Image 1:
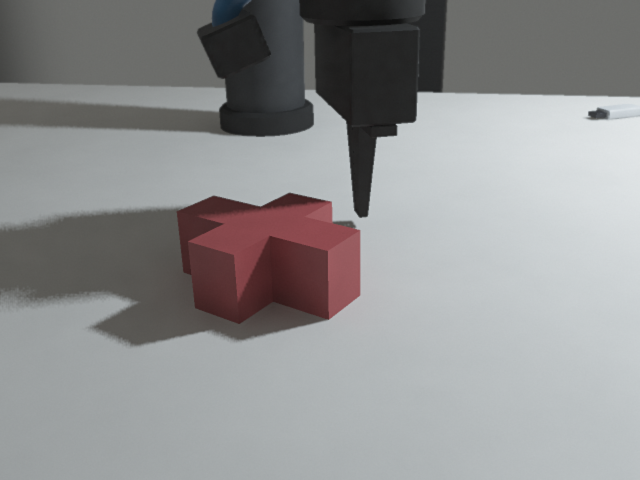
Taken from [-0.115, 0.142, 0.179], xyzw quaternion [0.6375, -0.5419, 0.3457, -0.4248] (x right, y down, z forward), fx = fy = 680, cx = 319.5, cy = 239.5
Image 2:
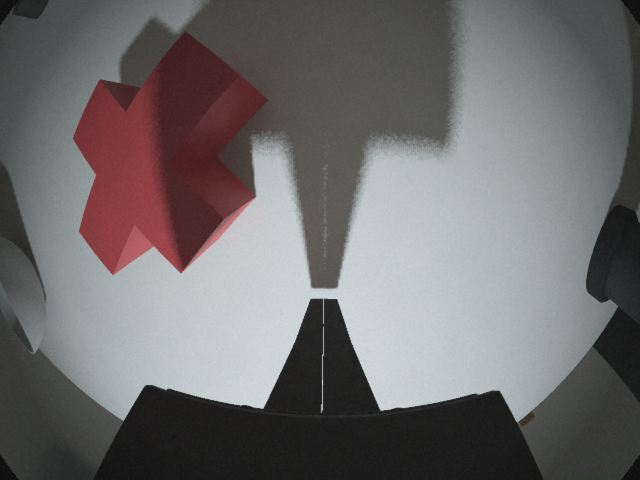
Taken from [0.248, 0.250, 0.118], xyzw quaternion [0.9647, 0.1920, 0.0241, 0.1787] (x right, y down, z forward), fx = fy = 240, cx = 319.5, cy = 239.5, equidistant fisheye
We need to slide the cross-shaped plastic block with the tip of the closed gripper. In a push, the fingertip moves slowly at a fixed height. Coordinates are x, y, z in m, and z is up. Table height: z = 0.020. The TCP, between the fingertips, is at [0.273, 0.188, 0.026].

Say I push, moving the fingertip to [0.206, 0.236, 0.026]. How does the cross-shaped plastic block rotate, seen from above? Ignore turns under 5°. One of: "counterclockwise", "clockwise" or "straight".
counterclockwise

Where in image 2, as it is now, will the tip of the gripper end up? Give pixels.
[216, 149]

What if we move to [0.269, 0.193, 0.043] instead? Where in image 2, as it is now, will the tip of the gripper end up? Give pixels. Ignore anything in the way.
[319, 316]
